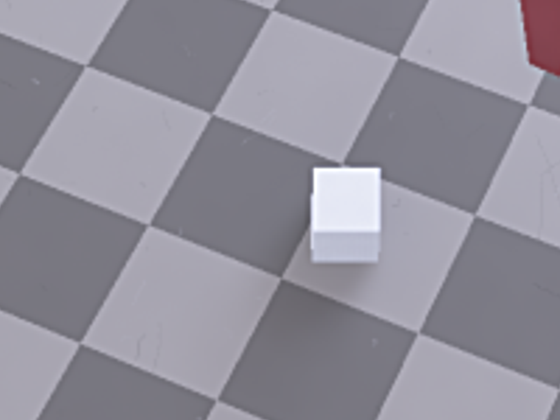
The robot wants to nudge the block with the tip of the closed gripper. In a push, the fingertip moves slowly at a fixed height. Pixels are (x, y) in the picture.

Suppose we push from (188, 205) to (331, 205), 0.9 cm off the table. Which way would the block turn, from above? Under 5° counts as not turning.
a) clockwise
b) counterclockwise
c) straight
a
